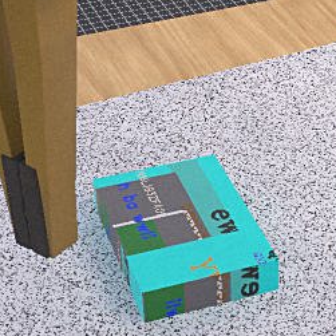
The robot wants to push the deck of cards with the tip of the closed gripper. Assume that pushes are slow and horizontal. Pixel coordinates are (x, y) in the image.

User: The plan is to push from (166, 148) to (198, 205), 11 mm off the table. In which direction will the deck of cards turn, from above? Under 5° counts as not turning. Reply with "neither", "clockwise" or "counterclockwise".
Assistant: clockwise

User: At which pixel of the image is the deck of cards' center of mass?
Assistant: (182, 232)

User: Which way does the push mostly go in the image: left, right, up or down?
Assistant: down
